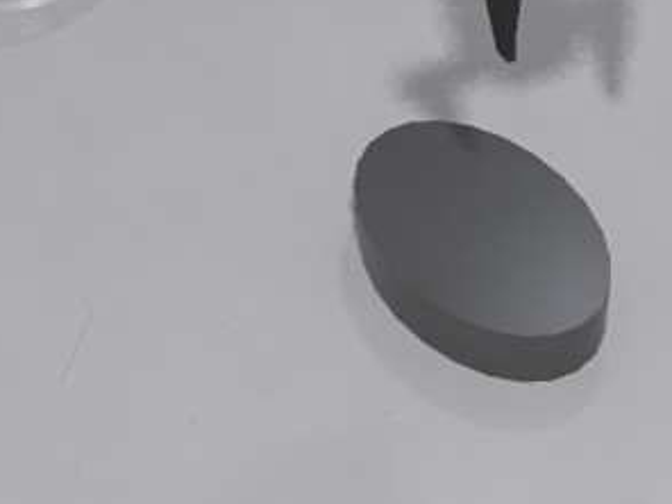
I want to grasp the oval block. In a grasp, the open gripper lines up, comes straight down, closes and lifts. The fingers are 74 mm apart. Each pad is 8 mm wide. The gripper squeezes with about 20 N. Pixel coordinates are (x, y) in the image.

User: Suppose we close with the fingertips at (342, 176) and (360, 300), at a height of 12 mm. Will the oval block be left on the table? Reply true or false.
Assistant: true
